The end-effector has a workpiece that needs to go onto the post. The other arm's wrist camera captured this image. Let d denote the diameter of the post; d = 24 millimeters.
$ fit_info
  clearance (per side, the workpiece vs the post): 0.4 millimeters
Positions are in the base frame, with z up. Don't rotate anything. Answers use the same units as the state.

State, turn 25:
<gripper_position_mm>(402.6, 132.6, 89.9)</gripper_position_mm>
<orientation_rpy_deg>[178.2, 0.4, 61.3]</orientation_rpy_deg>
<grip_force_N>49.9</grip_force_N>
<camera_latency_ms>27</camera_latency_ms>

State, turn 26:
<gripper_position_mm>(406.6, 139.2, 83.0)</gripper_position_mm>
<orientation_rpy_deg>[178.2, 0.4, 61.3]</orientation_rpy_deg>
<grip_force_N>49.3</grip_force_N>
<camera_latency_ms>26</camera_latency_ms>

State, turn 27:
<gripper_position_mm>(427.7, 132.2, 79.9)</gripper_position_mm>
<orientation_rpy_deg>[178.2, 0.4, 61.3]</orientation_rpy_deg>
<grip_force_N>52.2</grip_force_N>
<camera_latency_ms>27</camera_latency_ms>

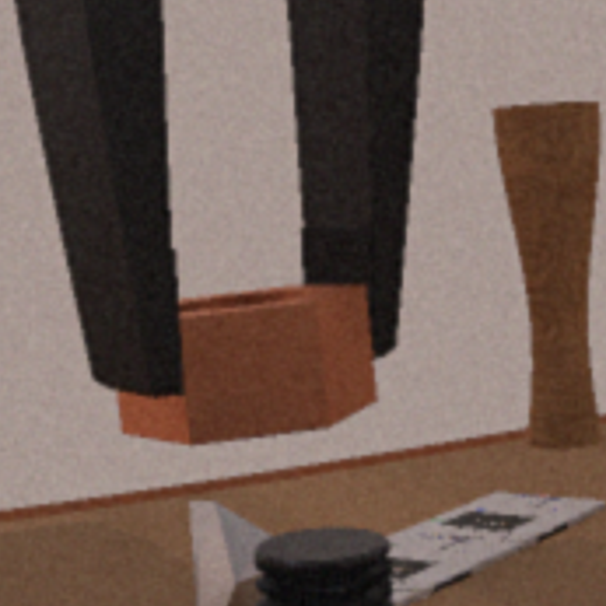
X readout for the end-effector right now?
427.7 mm
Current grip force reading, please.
52.2 N
